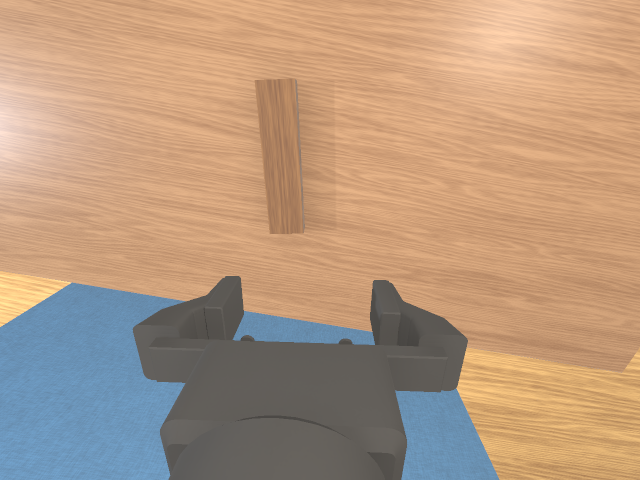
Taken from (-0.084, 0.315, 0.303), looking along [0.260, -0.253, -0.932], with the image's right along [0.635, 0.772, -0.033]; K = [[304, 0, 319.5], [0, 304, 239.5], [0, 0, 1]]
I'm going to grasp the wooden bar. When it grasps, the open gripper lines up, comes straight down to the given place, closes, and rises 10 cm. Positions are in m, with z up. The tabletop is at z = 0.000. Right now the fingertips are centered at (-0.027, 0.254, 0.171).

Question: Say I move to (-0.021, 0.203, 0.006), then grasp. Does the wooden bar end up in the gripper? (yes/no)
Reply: no

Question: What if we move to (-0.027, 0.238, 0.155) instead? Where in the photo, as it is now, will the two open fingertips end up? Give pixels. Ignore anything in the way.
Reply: (230, 296) and (344, 299)

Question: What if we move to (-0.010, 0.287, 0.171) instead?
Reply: (313, 283) and (446, 286)

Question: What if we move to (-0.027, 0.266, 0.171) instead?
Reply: (260, 282) and (391, 286)

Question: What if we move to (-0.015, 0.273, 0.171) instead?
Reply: (286, 291) and (417, 295)

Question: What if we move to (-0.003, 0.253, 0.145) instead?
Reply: (279, 300) and (387, 303)

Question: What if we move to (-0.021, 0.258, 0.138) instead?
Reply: (269, 270) and (375, 273)

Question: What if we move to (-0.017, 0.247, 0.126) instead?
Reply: (263, 275) and (362, 277)

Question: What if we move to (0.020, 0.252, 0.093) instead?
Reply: (309, 285) and (392, 287)
